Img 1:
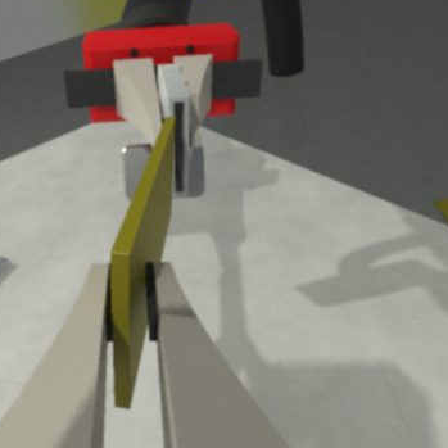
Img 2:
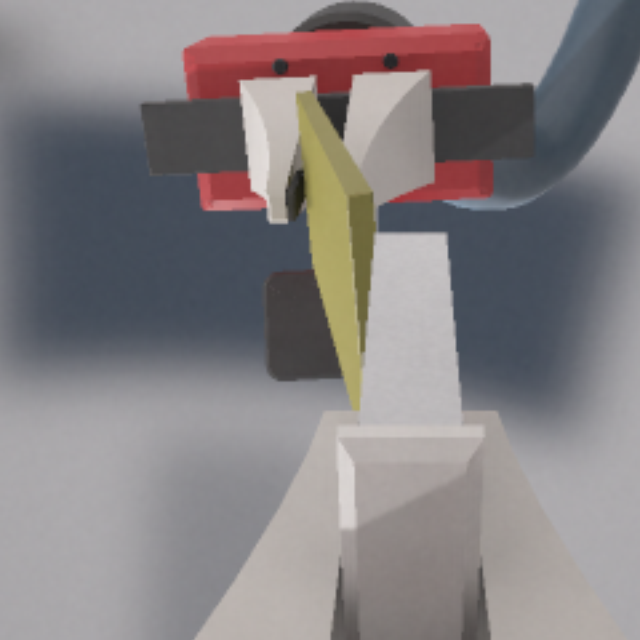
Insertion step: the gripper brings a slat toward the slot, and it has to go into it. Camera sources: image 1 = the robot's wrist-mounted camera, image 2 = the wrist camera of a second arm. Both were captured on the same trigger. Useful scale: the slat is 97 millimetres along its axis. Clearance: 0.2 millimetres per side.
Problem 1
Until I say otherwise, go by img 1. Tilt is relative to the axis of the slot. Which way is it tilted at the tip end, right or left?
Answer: right
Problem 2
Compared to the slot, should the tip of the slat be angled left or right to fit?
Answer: Left.
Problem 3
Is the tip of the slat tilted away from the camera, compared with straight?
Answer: Yes
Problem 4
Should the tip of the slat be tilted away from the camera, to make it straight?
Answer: No
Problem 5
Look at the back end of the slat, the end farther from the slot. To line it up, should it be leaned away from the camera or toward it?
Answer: Away
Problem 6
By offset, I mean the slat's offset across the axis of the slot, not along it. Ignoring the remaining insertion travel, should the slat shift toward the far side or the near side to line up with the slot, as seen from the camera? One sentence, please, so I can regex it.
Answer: It should shift toward the near side.
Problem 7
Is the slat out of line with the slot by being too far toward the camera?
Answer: No
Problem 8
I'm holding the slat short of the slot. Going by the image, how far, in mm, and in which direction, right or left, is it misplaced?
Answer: 6.0 mm, left
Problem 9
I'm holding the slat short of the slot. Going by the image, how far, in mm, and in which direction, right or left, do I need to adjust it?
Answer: 6.0 mm, right
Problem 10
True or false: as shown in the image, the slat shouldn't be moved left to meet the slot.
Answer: True
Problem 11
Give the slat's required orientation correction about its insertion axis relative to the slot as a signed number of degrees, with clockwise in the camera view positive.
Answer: -3°
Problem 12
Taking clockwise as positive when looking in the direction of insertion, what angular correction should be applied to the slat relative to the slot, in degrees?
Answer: -3°
